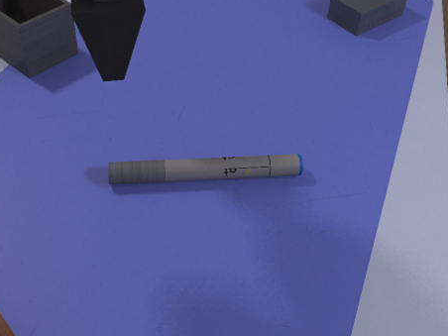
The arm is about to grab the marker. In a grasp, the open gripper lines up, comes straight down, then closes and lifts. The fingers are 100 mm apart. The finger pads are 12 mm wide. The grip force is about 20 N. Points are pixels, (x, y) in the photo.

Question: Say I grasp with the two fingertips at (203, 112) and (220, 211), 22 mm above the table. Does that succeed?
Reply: No.
